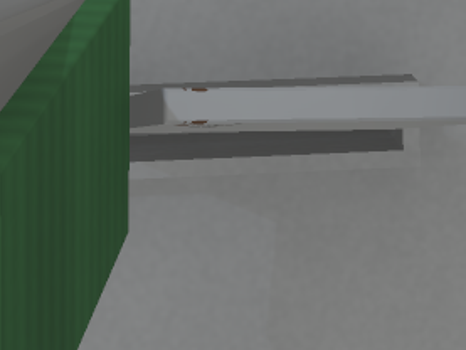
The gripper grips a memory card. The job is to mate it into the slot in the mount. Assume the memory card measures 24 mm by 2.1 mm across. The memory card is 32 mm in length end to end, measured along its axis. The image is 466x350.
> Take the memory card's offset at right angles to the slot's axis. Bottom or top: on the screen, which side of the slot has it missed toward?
top
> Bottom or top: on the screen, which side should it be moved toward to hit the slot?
bottom
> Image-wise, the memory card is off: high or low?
High
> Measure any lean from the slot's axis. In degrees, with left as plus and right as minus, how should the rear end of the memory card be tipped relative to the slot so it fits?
+10°
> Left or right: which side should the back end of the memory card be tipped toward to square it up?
Left
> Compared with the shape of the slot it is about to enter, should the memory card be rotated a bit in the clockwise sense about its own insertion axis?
No
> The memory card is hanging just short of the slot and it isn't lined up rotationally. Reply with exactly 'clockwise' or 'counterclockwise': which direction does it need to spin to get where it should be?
counterclockwise
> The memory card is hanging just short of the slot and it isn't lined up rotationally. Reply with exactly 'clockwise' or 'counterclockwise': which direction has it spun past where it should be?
clockwise
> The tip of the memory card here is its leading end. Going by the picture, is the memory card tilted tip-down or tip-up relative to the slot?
tip-down
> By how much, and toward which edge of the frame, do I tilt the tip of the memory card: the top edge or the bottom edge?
10° toward the top edge
